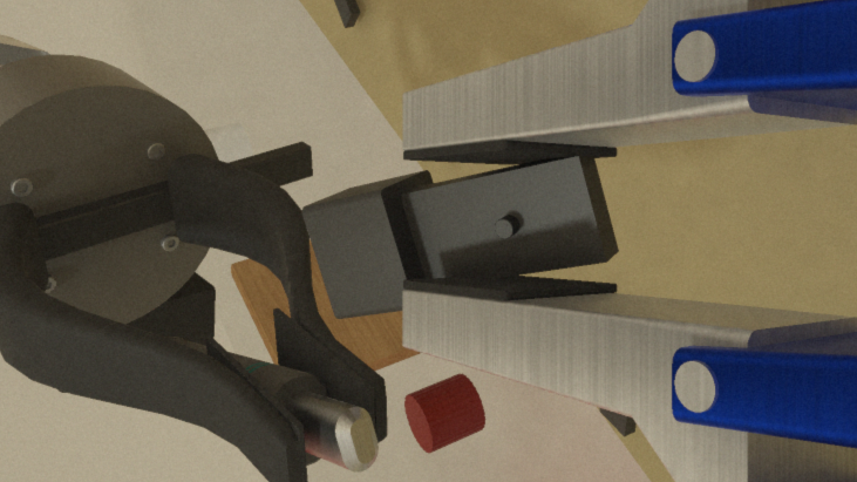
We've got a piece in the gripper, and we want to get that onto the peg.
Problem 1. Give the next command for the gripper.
Swing the piece's tail end 14 degrees toward the bottom of the picture and 17 degrees to the near side, pivoting on its leading end. Move the piece 29.9 mm toward the bottom of the picture and 17.6 mm to the far side. Then push it straight on.
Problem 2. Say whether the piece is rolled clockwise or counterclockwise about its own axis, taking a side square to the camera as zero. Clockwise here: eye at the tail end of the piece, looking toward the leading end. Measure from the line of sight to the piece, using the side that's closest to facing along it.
Counterclockwise
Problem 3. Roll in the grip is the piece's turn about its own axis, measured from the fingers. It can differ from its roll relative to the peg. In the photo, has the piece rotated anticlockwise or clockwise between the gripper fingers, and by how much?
It has rotated 16° anticlockwise between the fingers.
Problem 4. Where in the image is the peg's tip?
[362, 441]
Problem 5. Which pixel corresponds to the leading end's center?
[343, 251]
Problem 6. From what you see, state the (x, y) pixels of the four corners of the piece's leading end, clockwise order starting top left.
[298, 208], [352, 186], [384, 291], [334, 321]
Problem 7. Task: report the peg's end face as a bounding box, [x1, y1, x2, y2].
[351, 419, 374, 463]
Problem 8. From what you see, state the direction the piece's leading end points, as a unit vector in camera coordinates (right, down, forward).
[-0.84, 0.16, 0.51]
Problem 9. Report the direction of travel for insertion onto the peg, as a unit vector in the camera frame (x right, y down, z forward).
[-0.63, 0.01, 0.78]
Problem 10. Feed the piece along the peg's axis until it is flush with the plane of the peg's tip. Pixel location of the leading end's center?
[316, 250]
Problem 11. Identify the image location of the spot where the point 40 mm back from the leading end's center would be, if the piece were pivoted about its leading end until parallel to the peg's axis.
[507, 258]
